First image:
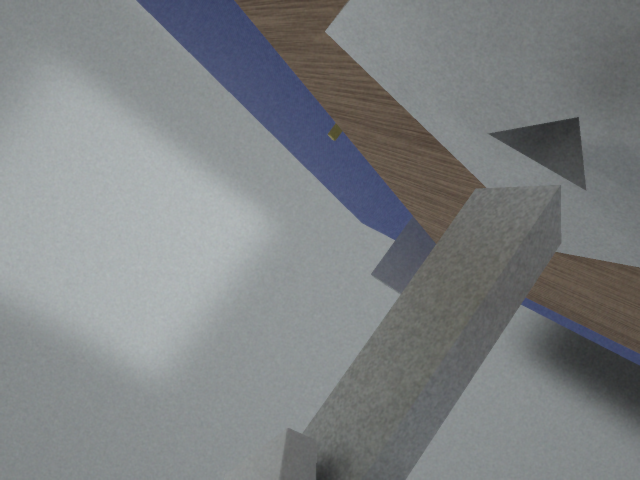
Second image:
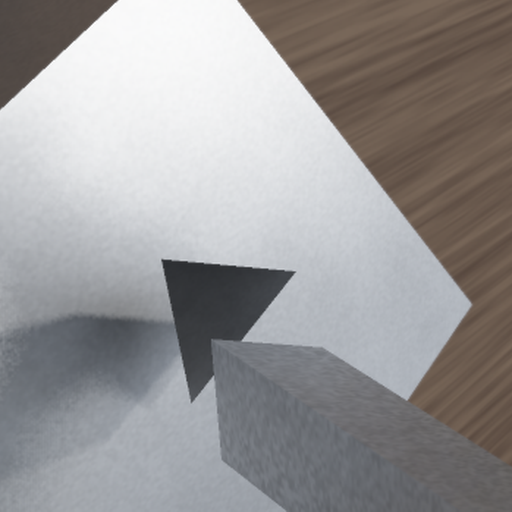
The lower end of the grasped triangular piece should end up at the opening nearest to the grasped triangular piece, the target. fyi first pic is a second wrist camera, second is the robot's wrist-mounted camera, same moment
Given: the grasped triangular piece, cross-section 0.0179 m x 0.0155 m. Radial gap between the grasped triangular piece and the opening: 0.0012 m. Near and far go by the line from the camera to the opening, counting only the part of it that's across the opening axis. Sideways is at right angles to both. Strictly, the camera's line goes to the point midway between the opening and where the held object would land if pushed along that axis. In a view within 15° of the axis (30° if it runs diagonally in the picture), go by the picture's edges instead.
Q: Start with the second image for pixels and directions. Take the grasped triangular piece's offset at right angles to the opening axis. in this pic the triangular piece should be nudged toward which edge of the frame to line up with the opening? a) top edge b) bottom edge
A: a

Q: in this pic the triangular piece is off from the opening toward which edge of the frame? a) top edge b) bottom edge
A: b

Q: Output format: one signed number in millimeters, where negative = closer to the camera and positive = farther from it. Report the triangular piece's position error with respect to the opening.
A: -0.8

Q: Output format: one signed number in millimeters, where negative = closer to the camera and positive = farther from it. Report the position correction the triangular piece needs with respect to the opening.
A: 0.8

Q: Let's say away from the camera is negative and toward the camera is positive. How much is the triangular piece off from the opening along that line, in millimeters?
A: +0.8 mm

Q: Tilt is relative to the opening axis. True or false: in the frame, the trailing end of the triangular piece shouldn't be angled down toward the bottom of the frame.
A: True

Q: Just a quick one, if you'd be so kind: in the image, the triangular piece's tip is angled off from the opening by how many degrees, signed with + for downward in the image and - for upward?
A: -5.4°

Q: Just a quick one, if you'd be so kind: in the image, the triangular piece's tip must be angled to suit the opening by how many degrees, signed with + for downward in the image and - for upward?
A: +5.4°

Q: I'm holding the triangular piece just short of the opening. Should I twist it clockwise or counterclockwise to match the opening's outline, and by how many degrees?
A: Counterclockwise, 2.7 degrees.

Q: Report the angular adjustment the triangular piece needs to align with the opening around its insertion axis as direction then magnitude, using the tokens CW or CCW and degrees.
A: CCW 2.7
